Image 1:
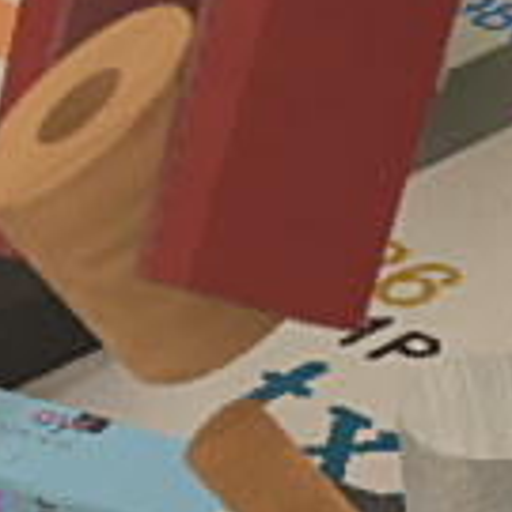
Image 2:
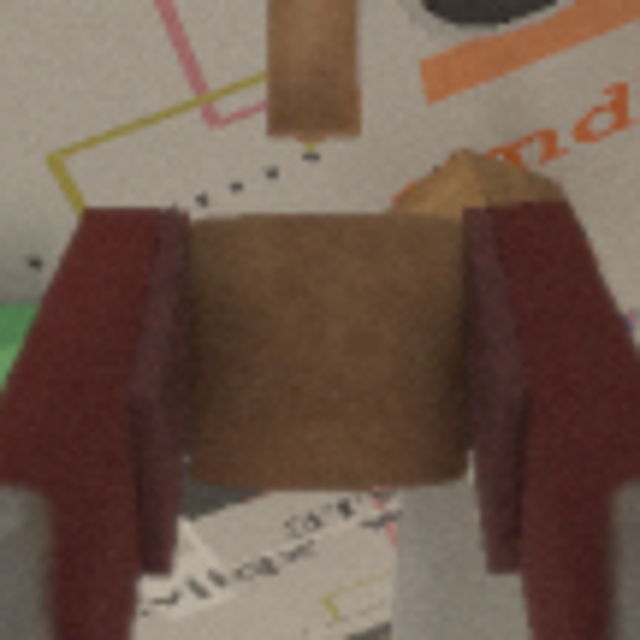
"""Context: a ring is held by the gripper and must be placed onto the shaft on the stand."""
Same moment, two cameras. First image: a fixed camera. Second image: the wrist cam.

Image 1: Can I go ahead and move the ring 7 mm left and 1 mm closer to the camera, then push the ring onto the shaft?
Yes. It's already straight, so go ahead.
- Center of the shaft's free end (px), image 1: (222, 433)
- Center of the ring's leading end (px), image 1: (238, 289)
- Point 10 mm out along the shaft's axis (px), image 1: (128, 329)
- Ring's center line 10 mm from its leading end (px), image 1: (143, 180)
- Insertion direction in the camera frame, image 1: [0.61, 0.61, 0.50]
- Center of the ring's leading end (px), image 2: (326, 221)
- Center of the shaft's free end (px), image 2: (314, 135)
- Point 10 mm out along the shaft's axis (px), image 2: (315, 280)
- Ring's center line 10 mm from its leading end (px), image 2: (328, 376)
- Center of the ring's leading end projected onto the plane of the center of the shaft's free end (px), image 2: (325, 123)
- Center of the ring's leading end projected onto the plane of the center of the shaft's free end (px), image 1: (296, 356)
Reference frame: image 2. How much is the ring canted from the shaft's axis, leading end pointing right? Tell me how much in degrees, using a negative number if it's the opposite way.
0
